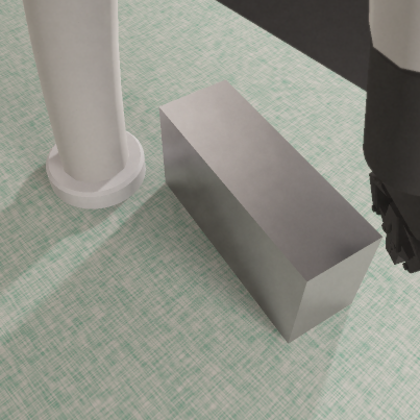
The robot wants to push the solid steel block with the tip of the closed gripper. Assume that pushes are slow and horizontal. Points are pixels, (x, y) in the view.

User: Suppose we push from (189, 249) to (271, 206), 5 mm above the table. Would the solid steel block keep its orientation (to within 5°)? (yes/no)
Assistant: no
